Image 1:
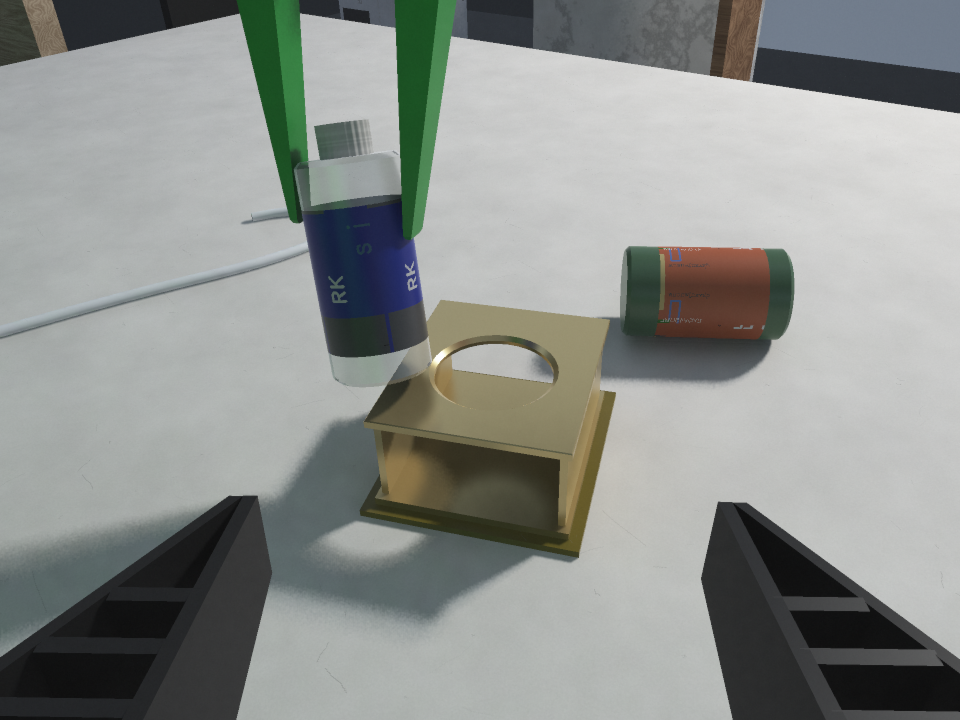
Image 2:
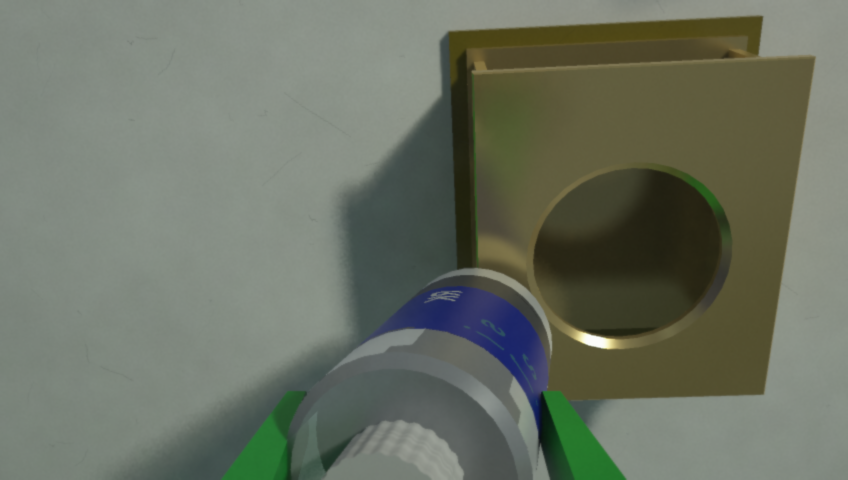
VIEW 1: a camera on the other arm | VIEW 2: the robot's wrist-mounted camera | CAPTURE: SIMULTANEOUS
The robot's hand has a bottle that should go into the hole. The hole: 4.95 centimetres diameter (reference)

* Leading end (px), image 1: (383, 371)
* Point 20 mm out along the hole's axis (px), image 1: (492, 329)

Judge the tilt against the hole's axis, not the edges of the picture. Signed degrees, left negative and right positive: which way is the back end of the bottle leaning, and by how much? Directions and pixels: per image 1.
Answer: -4°

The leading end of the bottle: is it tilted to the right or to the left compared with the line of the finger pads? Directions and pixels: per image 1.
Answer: Right
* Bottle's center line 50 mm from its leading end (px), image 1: (362, 248)
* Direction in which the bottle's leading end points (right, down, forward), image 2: [0.21, -0.12, 0.97]

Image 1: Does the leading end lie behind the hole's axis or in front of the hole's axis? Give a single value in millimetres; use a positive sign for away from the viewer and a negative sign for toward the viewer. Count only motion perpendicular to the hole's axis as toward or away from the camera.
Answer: -3.7

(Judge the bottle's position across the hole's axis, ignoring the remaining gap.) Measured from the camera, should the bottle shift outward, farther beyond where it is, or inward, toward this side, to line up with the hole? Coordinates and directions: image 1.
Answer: Outward

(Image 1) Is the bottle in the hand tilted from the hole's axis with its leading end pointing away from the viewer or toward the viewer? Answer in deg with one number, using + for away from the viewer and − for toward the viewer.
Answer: -18
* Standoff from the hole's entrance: 5.8 mm
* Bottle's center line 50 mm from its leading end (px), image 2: (442, 405)
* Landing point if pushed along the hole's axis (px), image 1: (384, 383)
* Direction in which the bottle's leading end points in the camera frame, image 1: [0.12, 0.95, 0.29]
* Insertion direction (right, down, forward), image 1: [0.03, 0.82, 0.57]
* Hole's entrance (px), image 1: (493, 370)
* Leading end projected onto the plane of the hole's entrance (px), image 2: (475, 330)
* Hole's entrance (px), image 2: (628, 260)
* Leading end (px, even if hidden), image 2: (476, 340)

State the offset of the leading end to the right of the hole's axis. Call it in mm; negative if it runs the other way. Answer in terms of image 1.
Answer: -44.7
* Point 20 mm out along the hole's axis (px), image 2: (648, 294)
